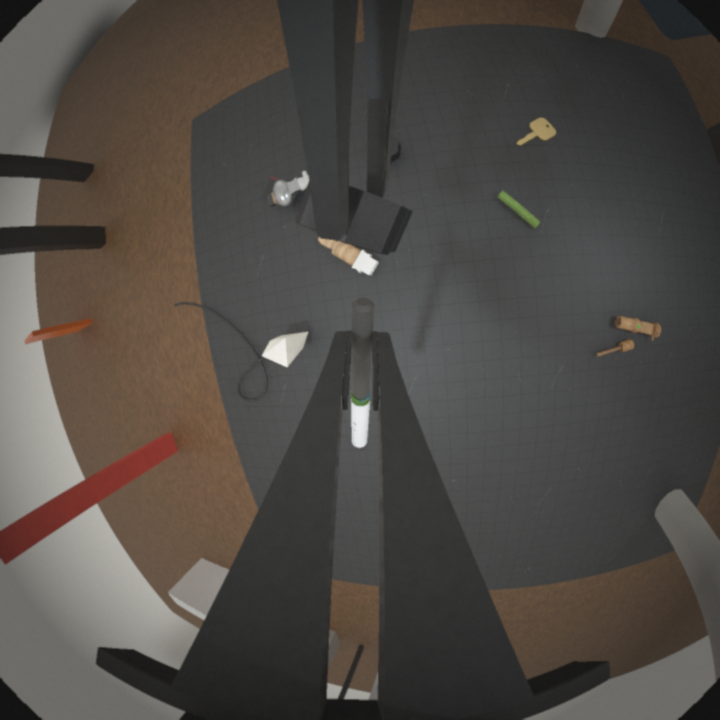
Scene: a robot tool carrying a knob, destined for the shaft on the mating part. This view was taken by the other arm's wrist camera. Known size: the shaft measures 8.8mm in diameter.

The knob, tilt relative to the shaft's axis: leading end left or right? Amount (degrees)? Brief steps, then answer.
Leading end at (345, 234)
10 mm back along its center line: (356, 205)
If it were straight, that would be at (344, 205)
The difference has a component of 11.2 px right
At about 3.24 px/mm, that's 11.2 / 3.24 = 3.5 mm
Its back end leans asin(3.5 / 10) = 20° that way, so its leading end points left
Answer: Left, 20 deg

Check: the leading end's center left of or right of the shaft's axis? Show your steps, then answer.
Leading end at (345, 234), shaft at (363, 301)
Gap along the axis ≈ 28.0 mm
Pushed straight on, it lands at (346, 302)
Its miss has a component of 16.8 px left
Scale that way ≈ 2.66 px/mm
Offset = 16.8 / 2.66 = 6.3 mm
Answer: Left

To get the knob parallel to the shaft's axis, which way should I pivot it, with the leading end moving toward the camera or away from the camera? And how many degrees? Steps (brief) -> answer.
If it were straight, the knob would be seen about 66° from end-on
It's seen about 82° from end-on
Its back end leans 82 - 66 = 16° away from the camera, so its leading end points toward the camera
Answer: Away, 16 deg
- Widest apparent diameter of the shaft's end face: 14 px
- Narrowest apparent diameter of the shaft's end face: 8 px
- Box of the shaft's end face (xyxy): [355, 297, 370, 305]
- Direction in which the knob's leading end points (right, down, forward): [-0.36, 0.79, 0.49]
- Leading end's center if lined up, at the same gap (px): (364, 233)
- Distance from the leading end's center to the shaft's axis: 6.4 mm
